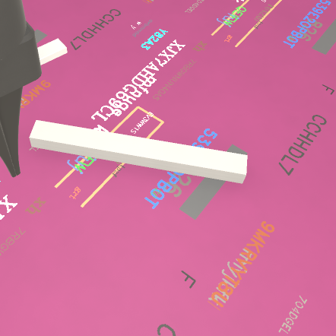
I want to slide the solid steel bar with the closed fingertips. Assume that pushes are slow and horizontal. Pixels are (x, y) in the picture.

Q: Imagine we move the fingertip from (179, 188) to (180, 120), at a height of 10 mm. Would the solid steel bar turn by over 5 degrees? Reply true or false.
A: true
